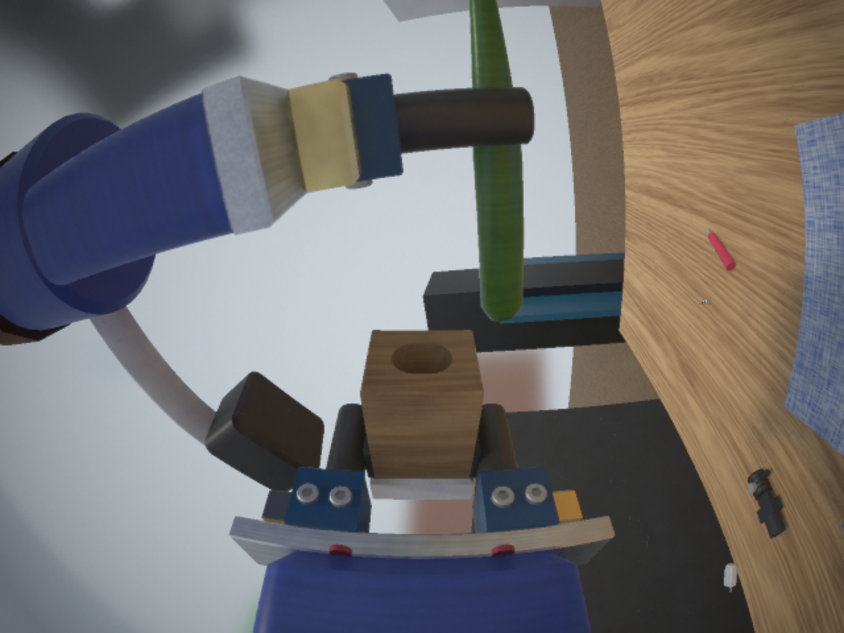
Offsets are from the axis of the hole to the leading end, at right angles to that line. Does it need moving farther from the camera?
No.
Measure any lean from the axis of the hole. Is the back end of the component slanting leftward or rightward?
It slants leftward.
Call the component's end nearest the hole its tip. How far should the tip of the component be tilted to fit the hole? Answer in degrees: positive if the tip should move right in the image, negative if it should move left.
-6°
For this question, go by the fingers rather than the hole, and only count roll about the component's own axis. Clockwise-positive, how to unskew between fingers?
+4°
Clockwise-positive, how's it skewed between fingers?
-4°
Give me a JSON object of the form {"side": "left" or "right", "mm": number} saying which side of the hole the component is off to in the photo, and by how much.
{"side": "right", "mm": 20}
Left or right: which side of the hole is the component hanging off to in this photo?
right
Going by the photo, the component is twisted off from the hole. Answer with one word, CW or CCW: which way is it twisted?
CCW
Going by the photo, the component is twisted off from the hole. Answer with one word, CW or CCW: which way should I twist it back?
CW
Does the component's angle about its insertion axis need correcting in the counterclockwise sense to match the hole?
No.
